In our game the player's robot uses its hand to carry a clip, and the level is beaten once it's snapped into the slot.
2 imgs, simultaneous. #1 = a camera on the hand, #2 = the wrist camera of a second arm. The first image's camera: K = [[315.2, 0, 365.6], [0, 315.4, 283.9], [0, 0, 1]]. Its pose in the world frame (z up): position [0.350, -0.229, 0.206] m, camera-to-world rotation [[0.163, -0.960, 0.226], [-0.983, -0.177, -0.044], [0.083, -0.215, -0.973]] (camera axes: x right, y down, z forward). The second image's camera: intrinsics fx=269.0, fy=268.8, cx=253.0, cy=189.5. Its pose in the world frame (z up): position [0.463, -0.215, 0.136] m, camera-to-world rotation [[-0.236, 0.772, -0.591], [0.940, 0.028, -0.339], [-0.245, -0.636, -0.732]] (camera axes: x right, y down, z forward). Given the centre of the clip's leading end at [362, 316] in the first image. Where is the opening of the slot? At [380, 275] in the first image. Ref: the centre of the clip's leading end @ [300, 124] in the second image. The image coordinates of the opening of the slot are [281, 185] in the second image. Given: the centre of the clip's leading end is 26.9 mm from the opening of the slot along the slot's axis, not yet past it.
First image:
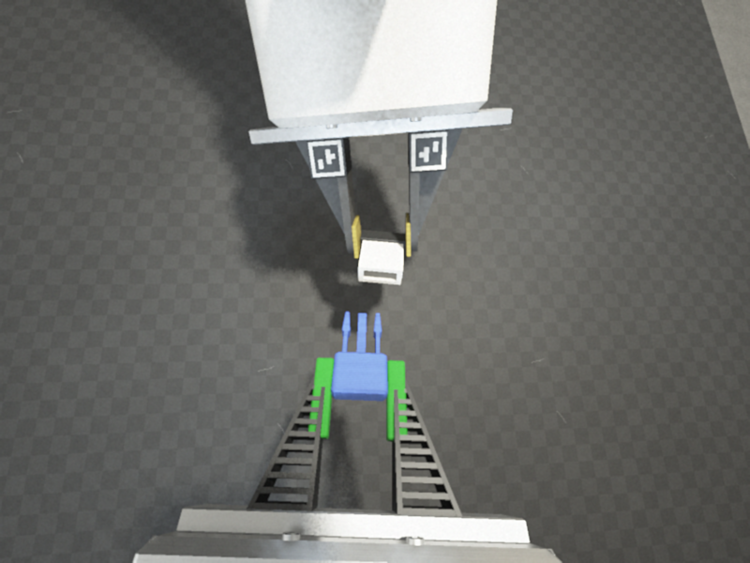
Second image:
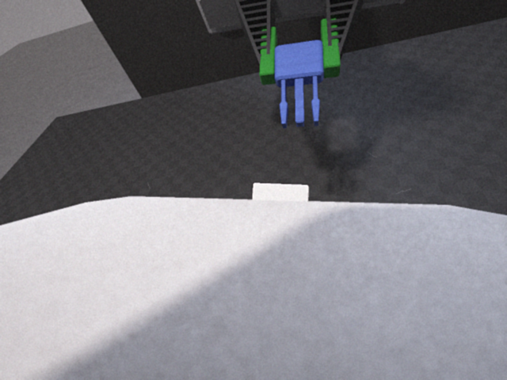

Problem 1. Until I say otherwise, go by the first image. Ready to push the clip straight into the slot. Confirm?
No. Swing the clip's tail end 4.1° to the left and 3.2° nearer to the camera, pivoting on its tip. Shift the clip 6.2 mm to the right and 1.1 mm nearer to the camera. Then guide it straight in.

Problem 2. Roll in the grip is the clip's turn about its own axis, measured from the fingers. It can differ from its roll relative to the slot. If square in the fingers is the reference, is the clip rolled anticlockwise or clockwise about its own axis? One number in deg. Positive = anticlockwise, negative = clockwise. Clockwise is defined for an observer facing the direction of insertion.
0.0
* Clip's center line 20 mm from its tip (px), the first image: [360, 355]
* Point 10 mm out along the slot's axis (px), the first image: [378, 289]
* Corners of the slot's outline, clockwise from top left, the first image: [363, 270], [397, 273], [396, 281], [362, 278]
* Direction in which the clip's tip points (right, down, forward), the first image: [0.02, -0.74, 0.67]
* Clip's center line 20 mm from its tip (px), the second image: [299, 82]
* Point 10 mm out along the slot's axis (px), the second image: [283, 162]
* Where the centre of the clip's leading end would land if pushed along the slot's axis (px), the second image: [296, 186]
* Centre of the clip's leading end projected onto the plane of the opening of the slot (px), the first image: [367, 276]

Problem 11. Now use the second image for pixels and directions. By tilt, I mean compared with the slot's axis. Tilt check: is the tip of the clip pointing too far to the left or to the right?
right
